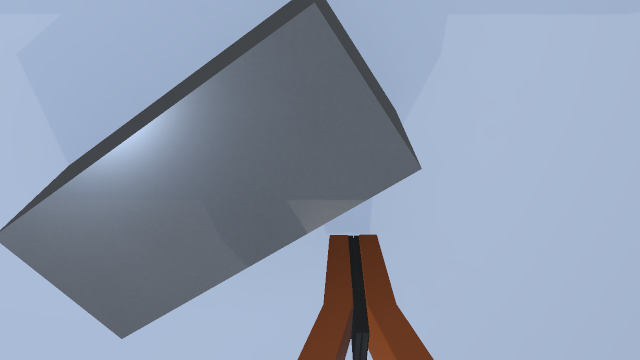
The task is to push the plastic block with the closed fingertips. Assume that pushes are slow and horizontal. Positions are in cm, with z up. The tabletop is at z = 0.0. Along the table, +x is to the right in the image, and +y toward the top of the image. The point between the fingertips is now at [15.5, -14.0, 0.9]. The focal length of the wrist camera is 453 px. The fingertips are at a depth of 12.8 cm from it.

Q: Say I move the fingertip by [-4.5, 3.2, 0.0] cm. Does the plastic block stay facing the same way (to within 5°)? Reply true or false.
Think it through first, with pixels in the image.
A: The push goes from [352, 252] to [176, 150].
In the image, it goes mostly left.
The center of mass is at [215, 166]. Projected to the push's height, it's at [221, 152].
The push's line passes below the center of mass.
Pushing left, below the center of mass, turns it clockwise.
Answer: false

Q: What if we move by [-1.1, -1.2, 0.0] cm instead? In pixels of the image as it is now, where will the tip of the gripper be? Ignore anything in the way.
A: [312, 286]
